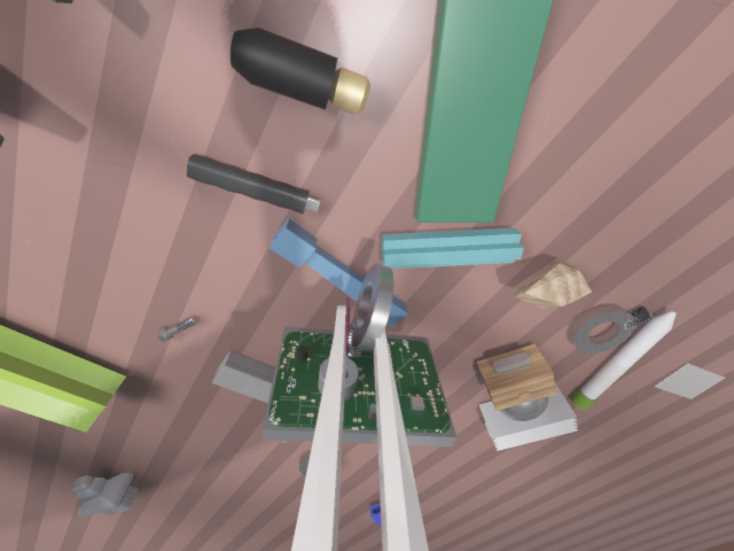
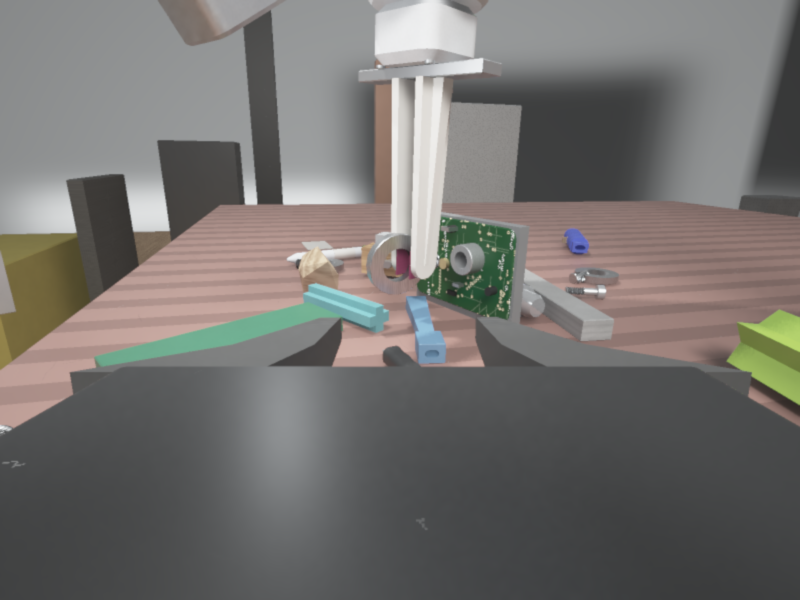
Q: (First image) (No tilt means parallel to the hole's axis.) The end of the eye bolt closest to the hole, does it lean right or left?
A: It leans left.
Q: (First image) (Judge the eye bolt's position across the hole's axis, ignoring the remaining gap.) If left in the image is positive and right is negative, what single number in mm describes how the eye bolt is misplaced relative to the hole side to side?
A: -4.1 mm
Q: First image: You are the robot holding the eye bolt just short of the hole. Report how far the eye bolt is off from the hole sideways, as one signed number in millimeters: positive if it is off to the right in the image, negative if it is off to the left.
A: +4.1 mm
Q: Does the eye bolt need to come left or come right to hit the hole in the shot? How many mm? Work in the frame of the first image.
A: Left, 4.1 mm
